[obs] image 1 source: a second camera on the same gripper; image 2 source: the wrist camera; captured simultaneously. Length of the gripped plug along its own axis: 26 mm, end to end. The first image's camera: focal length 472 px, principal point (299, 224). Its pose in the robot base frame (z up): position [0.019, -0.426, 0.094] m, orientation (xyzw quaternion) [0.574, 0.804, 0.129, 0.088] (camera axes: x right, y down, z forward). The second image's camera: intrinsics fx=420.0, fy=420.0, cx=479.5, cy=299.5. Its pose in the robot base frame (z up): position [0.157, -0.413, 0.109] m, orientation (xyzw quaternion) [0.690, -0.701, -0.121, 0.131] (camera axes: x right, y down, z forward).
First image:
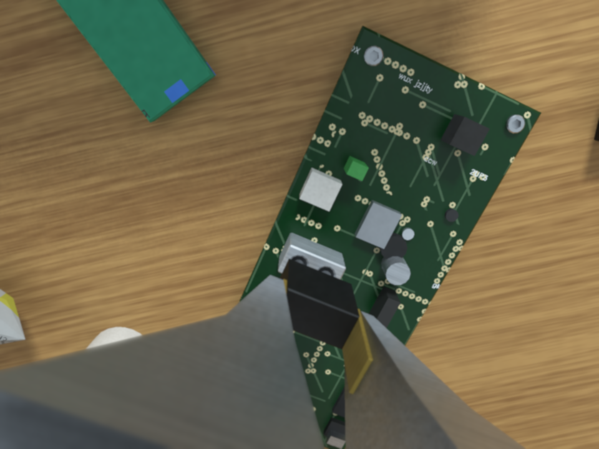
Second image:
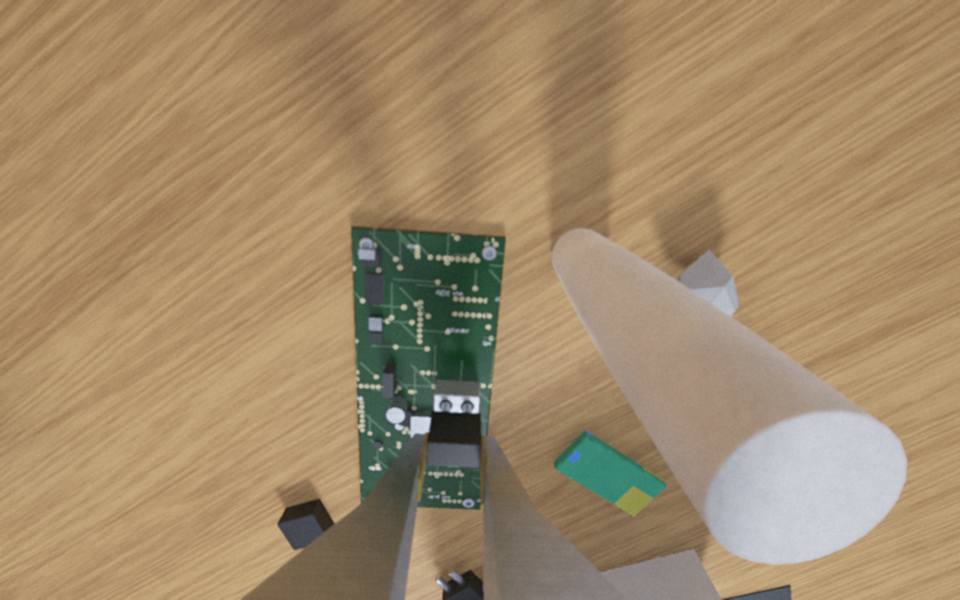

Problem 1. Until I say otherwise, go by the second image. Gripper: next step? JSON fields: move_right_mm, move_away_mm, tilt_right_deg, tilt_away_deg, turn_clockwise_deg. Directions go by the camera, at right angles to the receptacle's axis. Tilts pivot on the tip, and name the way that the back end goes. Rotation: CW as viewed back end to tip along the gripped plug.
{"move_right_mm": -0.1, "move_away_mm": 0.0, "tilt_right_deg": 0, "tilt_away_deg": 0, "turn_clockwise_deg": 0}
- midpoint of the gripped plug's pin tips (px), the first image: (311, 270)
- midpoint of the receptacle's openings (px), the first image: (312, 270)
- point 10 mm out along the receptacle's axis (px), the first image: (313, 286)
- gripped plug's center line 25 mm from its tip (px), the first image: (315, 317)
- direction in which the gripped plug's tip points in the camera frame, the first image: [-0.01, -0.31, 0.95]
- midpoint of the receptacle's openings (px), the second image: (456, 406)
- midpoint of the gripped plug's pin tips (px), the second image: (456, 406)
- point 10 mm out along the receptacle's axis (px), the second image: (455, 422)
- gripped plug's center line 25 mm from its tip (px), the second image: (453, 452)
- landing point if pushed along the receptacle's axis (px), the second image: (456, 405)
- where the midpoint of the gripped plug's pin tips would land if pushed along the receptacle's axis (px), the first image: (311, 270)
